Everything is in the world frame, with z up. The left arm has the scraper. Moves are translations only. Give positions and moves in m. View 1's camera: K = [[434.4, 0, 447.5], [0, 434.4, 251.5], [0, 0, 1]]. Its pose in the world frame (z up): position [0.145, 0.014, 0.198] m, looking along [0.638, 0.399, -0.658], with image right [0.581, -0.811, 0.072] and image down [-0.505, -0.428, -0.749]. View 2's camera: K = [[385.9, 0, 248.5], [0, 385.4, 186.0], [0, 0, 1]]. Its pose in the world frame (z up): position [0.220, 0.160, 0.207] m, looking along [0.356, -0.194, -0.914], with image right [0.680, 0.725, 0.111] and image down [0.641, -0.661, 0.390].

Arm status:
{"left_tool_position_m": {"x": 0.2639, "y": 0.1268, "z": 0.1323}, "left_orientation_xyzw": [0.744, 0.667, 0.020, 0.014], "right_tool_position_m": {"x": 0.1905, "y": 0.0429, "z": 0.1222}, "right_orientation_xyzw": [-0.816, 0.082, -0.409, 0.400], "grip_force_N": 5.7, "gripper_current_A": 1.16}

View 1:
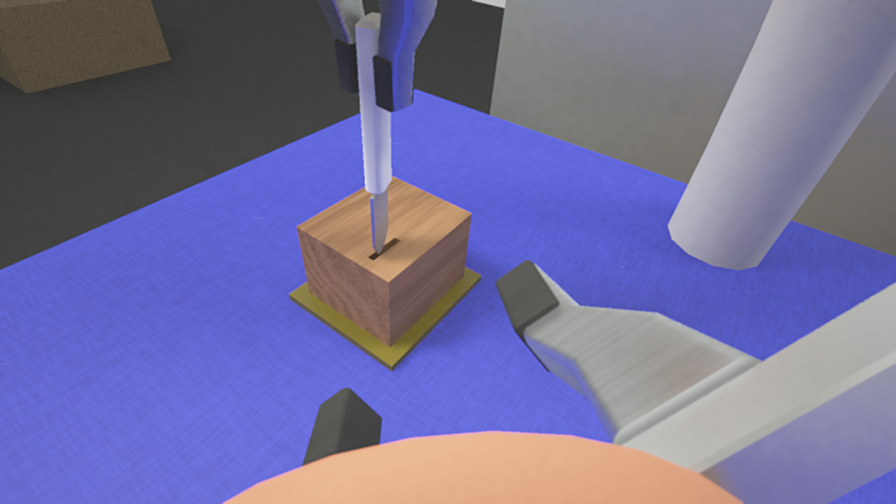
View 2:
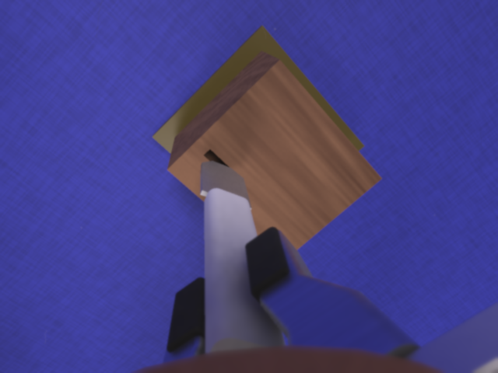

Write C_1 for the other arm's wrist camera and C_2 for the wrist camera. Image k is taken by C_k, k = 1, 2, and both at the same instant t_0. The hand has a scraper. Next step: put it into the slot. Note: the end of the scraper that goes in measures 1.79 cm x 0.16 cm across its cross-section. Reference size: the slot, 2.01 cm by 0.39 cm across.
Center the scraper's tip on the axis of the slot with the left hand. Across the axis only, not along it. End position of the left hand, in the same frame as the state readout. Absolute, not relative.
{"x": 0.2658, "y": 0.1264, "z": 0.1323}
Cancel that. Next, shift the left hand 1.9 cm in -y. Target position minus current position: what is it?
{"x": 0.0000, "y": -0.0190, "z": 0.0000}
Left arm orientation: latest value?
[0.744, 0.667, 0.020, 0.014]
